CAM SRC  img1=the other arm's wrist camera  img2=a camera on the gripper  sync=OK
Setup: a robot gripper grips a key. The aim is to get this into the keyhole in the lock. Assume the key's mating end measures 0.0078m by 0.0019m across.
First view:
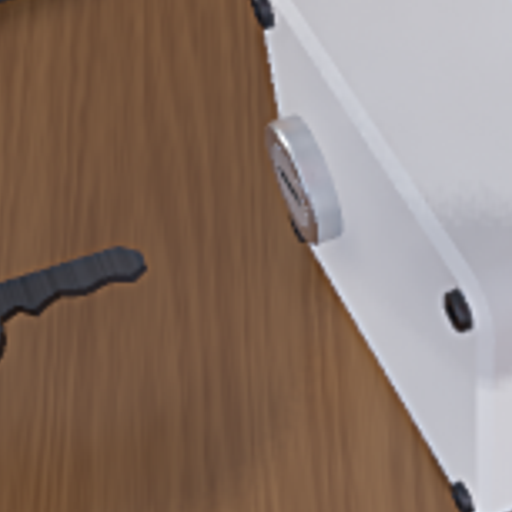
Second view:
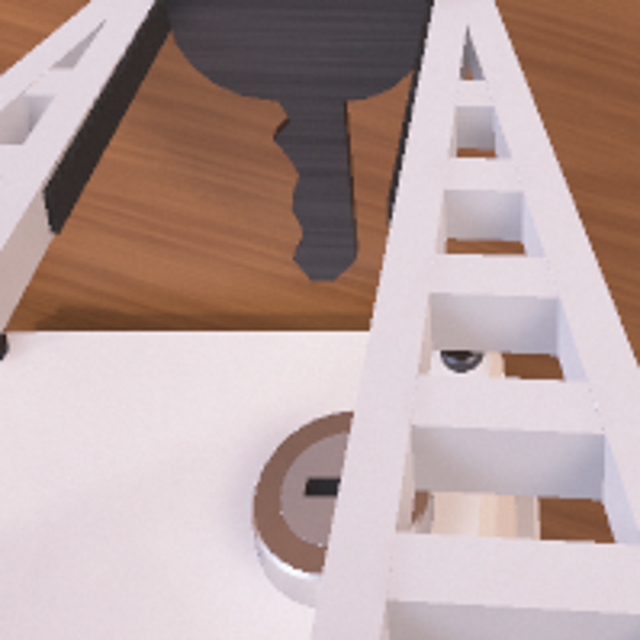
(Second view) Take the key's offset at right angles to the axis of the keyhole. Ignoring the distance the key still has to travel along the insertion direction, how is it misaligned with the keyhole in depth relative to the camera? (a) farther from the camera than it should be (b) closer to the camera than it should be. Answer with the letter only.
a
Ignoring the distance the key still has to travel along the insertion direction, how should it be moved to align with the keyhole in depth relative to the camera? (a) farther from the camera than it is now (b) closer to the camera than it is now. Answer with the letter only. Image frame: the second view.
b
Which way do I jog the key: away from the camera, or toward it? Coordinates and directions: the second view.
toward
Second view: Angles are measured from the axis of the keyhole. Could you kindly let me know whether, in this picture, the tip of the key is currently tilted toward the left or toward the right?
The tip is tilted toward the left.
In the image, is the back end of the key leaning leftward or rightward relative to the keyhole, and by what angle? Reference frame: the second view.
Rightward, 2°
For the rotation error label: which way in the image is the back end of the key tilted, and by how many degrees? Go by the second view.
Right, 2°
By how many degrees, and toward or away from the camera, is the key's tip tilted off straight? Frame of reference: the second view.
2 degrees, away from the camera.
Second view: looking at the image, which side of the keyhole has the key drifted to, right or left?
right
